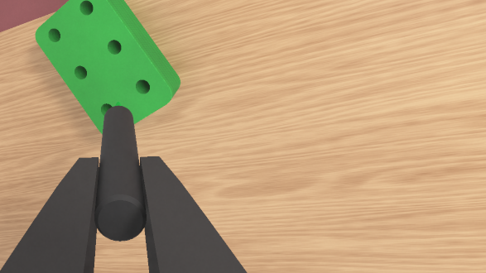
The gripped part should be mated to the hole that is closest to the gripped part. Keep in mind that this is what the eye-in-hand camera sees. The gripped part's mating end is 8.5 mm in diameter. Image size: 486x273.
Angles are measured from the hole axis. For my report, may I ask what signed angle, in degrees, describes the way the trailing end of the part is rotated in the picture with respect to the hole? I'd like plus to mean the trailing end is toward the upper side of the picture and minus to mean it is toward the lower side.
+3°
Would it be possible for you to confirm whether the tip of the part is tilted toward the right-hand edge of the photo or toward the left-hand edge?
It is tilted toward the left-hand edge.
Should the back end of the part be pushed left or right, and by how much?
Left, 21°
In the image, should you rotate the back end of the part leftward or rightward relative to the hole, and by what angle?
Leftward, 21°
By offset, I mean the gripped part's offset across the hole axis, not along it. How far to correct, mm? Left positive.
-2 mm
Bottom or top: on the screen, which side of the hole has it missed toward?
top
